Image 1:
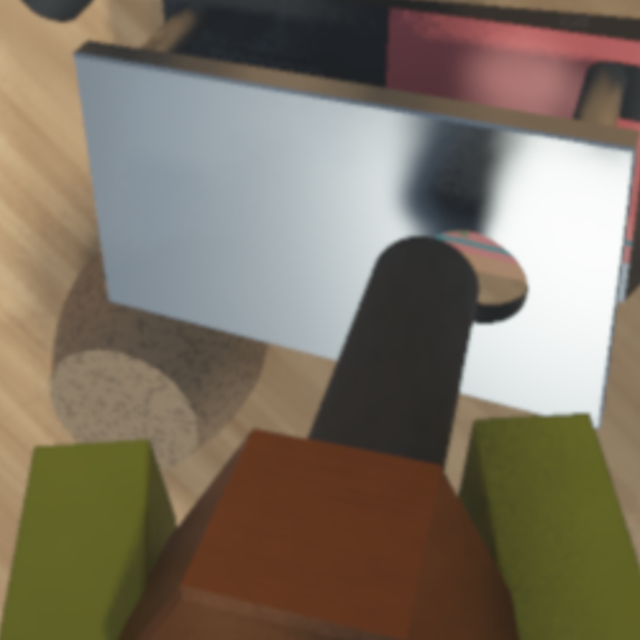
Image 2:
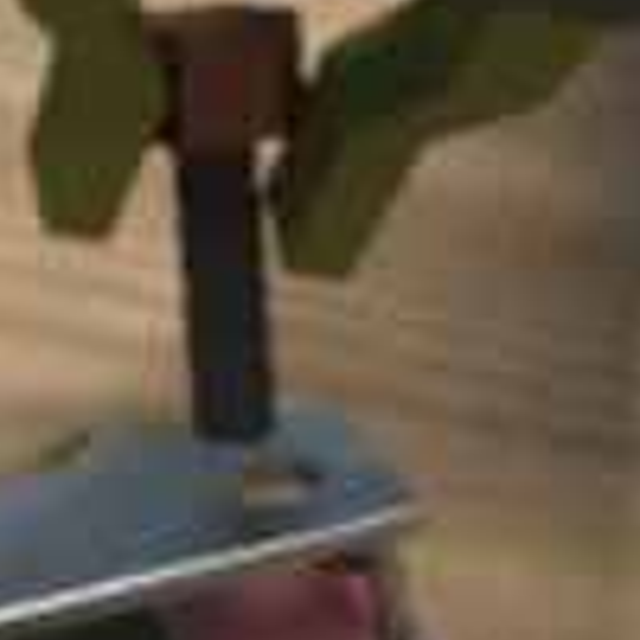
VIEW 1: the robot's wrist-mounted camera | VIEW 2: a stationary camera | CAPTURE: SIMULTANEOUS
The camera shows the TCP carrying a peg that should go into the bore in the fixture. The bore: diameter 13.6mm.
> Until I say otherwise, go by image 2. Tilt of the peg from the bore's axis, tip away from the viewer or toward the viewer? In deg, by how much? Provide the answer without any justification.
11 degrees toward
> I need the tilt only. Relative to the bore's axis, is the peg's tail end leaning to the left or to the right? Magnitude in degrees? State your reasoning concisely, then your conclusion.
Tip at [236, 437]
50 mm back along its center line: [209, 87]
If it were straight, that would be at [185, 108]
The difference has a component of 26.8 px to the right
At about 7.32 px/mm, that's 26.8 / 7.32 = 3.7 mm
Its tail end leans asin(3.7 / 50) = 4° that way, so its tip points to the left
Answer: 4 degrees right
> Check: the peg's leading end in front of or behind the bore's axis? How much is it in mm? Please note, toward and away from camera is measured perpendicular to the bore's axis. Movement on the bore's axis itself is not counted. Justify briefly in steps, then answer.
Image 2: tip at [236, 437], bore at [275, 481]
Image 1: tip at [426, 277], bore at [471, 279]
Let g be the gap along the axis, d the offset away from image 2's camera, and s the offset to the right in image 2
s ≈ -4.6 mm
In image 2 it looks 7.0 mm out along the axis: 0.9 g + 0.44 d = 7.0
In image 1 it looks 1.8 mm out along the axis: 0.66 g - 0.75 d - 0.01 s = 1.8
Solving: g = 6.2 mm, d = 3.2 mm
Answer: 3.2 mm behind
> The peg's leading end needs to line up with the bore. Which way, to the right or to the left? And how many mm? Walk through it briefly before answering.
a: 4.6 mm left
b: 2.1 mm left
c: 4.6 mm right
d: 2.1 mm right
Tip at [236, 437], bore at [275, 481]
Gap along the axis ≈ 6.2 mm
Pushed straight in, it lands at [242, 476]
Its miss has a component of 32.2 px to the left
Scale that way ≈ 7.02 px/mm
Offset = 32.2 / 7.02 = 4.6 mm
Answer: c
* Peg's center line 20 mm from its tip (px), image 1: [395, 384]
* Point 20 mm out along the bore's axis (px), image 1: [426, 401]
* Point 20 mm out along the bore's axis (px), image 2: [256, 354]
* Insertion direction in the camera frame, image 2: [0.11, 0.87, 0.47]
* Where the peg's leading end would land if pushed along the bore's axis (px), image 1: [440, 244]
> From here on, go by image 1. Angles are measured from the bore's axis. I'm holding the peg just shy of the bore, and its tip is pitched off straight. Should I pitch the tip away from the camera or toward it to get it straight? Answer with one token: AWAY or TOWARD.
TOWARD
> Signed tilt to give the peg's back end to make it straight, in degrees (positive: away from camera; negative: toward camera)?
+11°
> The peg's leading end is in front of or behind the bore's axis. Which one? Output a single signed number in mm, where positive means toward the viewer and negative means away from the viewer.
3.0
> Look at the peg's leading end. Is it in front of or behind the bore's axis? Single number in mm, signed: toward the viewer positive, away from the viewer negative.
3.0
